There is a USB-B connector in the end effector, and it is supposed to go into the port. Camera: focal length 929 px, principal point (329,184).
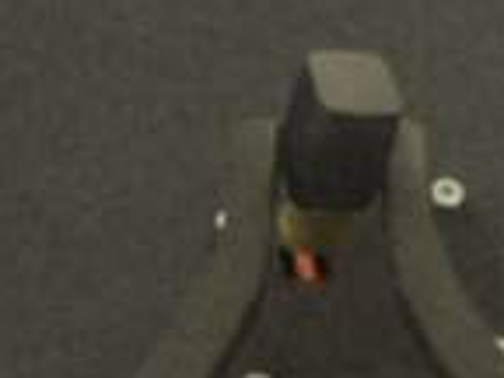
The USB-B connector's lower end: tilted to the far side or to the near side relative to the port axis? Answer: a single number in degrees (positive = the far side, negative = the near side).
-7
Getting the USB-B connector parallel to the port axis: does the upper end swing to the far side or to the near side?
Near side
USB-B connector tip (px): (305,235)
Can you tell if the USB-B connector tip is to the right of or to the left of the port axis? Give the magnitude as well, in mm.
Right, 0.2 mm
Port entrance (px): (304,258)
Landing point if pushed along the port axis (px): (306,269)
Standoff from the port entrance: 9.3 mm
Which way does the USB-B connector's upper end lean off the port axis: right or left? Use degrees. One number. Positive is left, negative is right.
-14
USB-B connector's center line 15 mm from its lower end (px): (328,162)
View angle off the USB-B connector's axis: 44°
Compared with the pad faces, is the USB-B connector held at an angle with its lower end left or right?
Left
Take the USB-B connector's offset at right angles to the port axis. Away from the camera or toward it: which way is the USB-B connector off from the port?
toward
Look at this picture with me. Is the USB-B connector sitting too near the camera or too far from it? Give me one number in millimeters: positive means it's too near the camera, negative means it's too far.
+2.1 mm
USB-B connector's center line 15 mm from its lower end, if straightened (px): (303,170)
